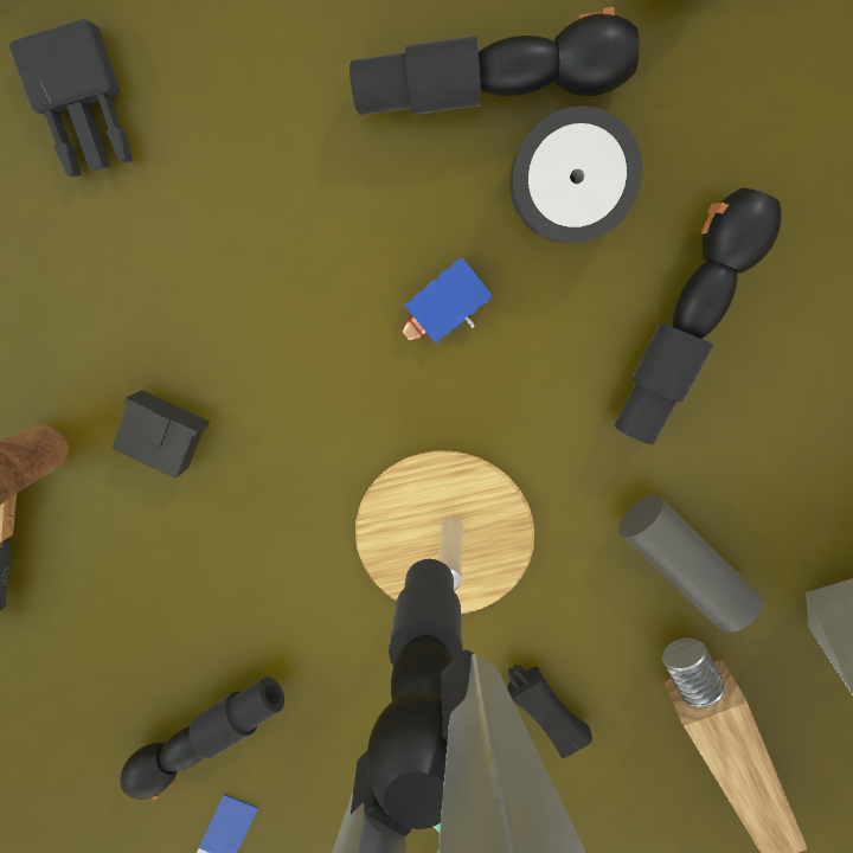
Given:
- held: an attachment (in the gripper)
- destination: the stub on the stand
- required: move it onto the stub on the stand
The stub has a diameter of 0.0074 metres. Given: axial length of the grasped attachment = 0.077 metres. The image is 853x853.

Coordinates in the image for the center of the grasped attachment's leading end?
(429, 580)

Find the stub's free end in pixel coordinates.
(448, 582)

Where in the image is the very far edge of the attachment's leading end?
(427, 602)

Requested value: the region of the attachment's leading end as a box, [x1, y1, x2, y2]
[405, 558, 453, 602]

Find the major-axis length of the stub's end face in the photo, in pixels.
19 px

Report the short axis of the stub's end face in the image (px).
17 px

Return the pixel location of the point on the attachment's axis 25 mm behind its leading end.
(427, 628)

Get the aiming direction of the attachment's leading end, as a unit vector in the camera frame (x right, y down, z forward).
[0.03, -0.23, 0.97]

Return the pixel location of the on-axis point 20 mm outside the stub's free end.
(446, 621)

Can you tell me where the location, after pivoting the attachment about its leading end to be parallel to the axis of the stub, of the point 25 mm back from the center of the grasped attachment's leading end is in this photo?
(423, 633)

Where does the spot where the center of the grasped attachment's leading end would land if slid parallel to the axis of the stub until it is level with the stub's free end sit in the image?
(430, 570)

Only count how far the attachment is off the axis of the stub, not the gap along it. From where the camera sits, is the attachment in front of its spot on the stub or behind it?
in front

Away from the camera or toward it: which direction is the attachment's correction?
Away from the camera.

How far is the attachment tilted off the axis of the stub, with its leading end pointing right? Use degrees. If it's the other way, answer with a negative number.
-2

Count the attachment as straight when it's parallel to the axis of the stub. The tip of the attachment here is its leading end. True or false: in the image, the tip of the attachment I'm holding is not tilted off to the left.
False

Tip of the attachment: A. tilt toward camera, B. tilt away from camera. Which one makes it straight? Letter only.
A

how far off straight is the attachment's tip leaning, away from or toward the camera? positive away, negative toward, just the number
+3°
